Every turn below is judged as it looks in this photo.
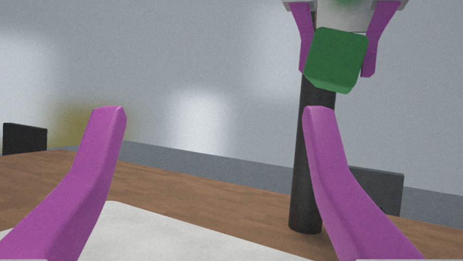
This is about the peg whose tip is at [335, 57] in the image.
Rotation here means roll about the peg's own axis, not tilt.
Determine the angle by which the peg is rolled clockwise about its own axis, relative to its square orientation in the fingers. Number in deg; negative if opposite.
11
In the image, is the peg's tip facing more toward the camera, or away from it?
toward
